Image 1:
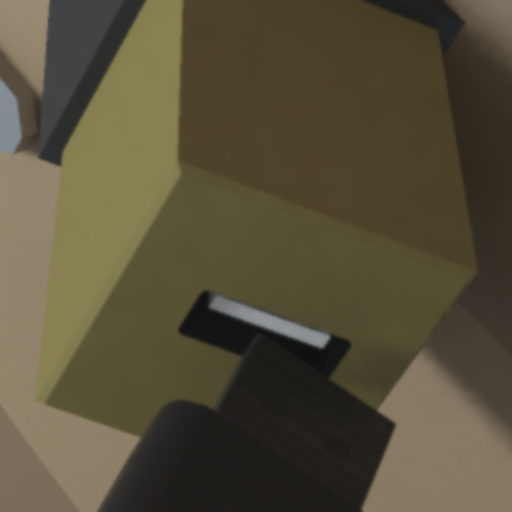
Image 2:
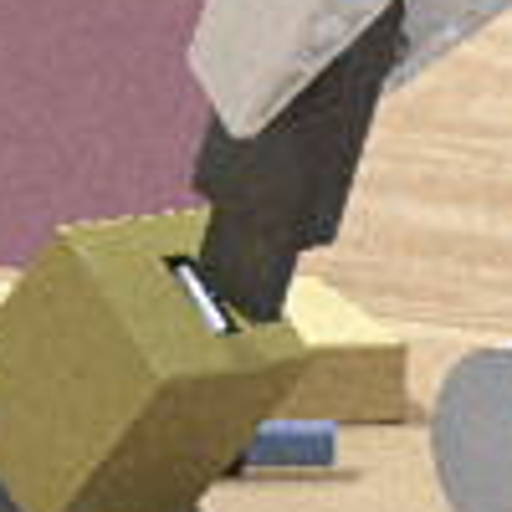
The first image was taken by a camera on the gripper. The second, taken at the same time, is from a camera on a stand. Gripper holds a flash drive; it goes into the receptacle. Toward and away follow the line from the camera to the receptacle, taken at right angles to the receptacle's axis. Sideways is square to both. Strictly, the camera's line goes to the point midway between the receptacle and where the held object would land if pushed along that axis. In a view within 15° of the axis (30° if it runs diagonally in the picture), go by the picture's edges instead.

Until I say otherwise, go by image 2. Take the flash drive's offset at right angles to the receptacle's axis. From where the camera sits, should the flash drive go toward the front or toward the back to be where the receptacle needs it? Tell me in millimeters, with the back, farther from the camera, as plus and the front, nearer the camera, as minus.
+2 mm
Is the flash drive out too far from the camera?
No
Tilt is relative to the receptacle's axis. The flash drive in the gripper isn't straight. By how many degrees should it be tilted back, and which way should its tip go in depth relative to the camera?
7°, tip away from the camera
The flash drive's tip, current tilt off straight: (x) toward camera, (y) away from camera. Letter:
x
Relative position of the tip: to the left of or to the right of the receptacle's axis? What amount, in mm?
4 mm right
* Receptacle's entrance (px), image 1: (264, 337)
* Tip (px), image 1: (315, 393)
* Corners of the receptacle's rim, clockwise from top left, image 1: (203, 287), (354, 342), (324, 385), (175, 332)
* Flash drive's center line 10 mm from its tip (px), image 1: (272, 484)
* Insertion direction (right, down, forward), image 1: [0.04, -0.50, 0.86]
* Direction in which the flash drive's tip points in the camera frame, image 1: [0.38, -0.38, 0.84]
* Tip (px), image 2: (234, 300)
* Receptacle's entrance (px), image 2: (201, 294)
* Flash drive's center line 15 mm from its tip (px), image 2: (267, 192)
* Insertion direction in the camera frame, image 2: [-0.54, 0.59, 0.61]
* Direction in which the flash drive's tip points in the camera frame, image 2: [-0.28, 0.82, 0.50]
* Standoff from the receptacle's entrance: 4 mm
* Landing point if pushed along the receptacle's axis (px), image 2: (218, 320)
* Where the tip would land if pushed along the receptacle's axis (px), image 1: (313, 355)
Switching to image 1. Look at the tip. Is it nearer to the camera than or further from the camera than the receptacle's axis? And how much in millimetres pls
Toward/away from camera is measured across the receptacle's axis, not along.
2 mm further
